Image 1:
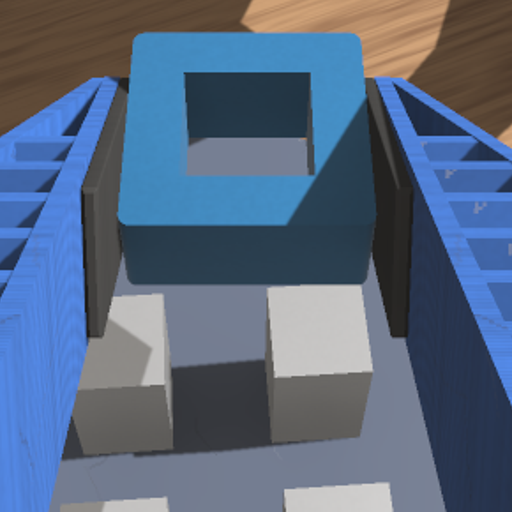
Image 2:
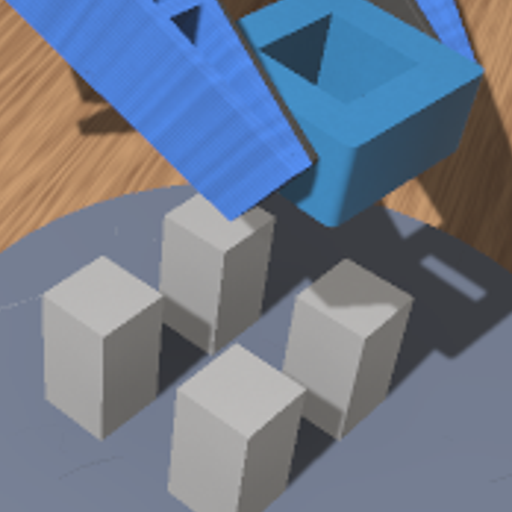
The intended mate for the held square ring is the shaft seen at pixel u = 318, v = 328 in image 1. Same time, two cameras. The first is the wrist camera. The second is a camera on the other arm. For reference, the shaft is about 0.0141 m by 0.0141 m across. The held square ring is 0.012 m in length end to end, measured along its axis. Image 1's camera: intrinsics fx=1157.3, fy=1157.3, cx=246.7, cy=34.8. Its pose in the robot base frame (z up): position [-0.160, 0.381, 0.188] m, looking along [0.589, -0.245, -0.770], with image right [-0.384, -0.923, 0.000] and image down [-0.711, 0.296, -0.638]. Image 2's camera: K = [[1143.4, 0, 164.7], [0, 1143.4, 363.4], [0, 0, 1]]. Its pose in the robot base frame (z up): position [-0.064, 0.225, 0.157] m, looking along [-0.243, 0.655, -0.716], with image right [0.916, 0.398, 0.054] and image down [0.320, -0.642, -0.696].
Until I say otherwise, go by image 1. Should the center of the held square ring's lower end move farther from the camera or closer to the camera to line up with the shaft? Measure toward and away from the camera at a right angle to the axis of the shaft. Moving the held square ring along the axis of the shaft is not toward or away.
farther

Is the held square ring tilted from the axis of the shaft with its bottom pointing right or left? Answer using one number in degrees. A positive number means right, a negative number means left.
0

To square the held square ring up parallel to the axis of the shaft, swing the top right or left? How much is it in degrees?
0 deg

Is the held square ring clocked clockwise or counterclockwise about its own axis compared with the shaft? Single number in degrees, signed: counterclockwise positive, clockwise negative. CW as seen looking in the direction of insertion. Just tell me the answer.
-4

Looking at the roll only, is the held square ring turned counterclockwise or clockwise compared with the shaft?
clockwise

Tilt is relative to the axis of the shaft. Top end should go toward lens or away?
toward
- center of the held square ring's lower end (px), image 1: (247, 186)
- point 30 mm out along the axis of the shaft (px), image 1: (330, 223)
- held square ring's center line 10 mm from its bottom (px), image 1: (247, 135)
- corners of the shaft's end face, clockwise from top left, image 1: (267, 287), (360, 281), (373, 371), (274, 377)
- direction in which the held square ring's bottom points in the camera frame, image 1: [0.00, 0.67, 0.74]
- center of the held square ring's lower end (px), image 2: (320, 137)
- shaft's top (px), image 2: (241, 388)
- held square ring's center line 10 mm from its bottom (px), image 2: (335, 72)
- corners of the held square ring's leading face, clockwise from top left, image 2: (177, 125), (311, 57), (460, 149), (331, 232)
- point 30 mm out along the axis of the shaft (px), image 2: (264, 236)
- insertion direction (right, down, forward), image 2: [-0.05, 0.70, 0.72]
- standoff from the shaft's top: 40.6 mm
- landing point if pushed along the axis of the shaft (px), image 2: (281, 352)
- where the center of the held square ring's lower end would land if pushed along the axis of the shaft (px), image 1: (247, 336)

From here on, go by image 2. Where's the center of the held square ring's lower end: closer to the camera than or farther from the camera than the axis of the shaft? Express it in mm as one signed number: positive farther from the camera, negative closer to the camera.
9.2

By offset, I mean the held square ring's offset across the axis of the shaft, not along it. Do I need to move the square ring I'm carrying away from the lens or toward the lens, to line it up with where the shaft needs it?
I need to move it toward the lens.

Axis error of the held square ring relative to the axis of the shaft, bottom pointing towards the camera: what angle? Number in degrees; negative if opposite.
-2
